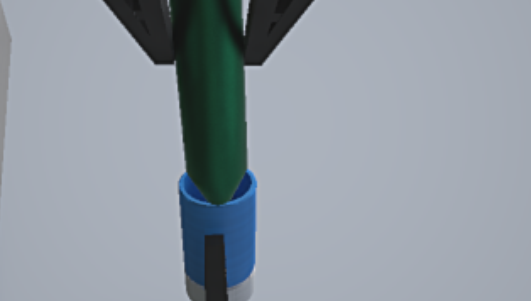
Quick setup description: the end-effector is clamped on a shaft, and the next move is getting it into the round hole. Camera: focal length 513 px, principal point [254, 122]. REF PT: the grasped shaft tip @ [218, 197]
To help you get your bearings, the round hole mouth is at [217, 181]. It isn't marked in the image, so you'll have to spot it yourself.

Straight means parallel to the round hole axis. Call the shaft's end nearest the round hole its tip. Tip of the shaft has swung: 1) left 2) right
2
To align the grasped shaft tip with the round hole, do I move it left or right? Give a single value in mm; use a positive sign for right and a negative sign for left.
-0.2
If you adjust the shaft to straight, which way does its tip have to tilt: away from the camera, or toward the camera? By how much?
Away from the camera, 2 degrees
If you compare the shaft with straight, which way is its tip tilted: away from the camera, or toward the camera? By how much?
Toward the camera, 2 degrees
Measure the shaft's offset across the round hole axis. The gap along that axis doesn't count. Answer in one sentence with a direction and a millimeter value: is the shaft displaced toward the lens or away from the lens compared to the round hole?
It is displaced 12.0 mm toward the lens.
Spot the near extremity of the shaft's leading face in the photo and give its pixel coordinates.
[219, 205]
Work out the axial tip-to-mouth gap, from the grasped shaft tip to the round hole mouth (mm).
4.0 mm
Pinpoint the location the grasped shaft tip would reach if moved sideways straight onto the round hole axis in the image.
[217, 169]
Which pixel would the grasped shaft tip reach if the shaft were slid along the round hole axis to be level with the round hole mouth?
[219, 209]
